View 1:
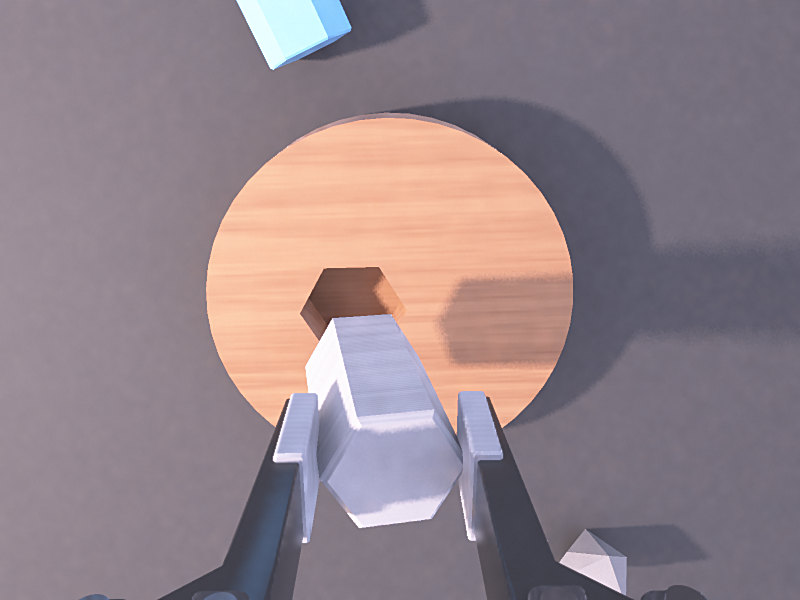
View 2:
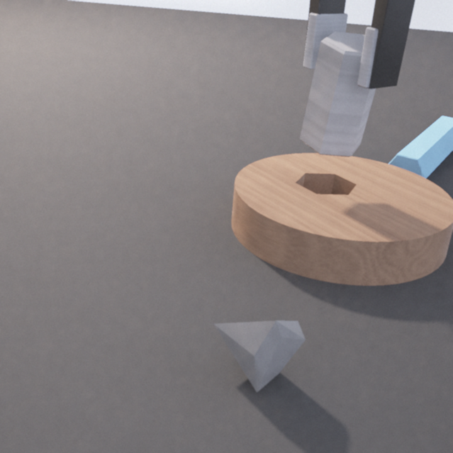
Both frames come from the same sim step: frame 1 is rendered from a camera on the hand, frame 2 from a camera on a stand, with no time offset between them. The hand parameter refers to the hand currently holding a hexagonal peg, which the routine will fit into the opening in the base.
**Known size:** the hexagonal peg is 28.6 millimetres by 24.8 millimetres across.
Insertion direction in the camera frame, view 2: [-0.07, 0.90, 0.44]
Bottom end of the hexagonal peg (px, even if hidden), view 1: [362, 359]
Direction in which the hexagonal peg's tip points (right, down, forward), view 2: [-0.13, 0.81, 0.58]
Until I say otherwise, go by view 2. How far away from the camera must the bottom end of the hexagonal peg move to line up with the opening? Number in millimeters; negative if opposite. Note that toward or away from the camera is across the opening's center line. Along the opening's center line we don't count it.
+5.5
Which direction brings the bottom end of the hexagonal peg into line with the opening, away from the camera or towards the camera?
Away
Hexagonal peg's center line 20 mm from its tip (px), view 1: [374, 399]
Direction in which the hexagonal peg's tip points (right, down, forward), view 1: [-0.19, -0.36, 0.91]
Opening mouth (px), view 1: [353, 312]
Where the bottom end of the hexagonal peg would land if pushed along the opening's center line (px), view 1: [364, 327]
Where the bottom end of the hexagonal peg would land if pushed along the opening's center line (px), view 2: [323, 187]
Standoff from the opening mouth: 21.7 mm
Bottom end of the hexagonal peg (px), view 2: [329, 143]
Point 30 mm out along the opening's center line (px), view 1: [347, 356]
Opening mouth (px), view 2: [326, 183]
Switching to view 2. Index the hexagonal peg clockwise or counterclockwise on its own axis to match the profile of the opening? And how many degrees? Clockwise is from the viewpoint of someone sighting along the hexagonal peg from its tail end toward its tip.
1° counterclockwise
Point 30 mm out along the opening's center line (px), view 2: [335, 123]
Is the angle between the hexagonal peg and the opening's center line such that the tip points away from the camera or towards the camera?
Away
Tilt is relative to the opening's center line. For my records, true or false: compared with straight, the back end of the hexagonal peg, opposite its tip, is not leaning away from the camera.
True
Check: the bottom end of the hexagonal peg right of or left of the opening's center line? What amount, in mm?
1.1 mm left
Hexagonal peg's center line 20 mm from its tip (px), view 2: [339, 103]
